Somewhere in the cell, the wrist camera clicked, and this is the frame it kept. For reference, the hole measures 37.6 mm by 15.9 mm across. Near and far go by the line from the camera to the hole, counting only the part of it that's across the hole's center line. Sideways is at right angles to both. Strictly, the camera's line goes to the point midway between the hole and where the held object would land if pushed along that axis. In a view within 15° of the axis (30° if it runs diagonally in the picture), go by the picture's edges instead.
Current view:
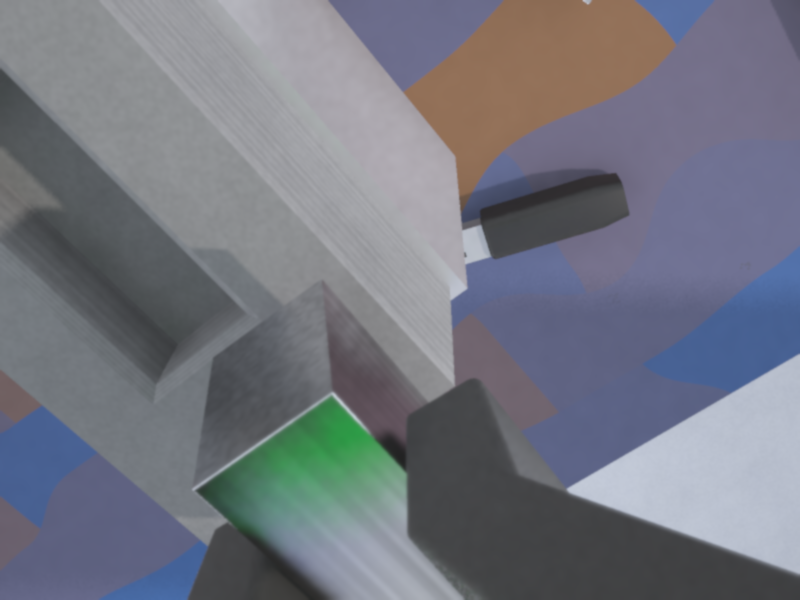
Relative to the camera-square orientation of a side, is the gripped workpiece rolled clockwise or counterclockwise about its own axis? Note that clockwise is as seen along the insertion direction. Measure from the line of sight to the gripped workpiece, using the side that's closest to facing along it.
counterclockwise
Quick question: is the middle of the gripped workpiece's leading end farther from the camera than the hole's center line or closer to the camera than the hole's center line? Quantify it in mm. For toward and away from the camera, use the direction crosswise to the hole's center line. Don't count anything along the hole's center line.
farther, 3.4 mm
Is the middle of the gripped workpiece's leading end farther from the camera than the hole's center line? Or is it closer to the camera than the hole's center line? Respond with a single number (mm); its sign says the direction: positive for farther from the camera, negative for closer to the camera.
3.4
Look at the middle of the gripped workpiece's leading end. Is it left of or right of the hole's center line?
right
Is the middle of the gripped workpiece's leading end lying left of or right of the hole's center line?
right
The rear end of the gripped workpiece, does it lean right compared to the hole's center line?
yes
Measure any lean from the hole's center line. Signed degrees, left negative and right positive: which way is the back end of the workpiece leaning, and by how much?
+8°
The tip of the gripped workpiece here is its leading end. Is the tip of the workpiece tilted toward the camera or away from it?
away
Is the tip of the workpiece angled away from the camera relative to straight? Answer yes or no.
yes
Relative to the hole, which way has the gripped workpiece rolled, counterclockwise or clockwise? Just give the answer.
clockwise
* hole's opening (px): (79, 243)
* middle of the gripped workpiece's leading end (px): (368, 428)
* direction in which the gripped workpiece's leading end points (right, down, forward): [-0.12, -0.43, 0.89]
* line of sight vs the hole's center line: 31 degrees
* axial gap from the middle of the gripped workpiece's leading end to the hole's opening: 6.7 mm
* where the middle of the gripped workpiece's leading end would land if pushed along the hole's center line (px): (372, 396)
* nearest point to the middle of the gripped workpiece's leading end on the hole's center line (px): (55, 267)
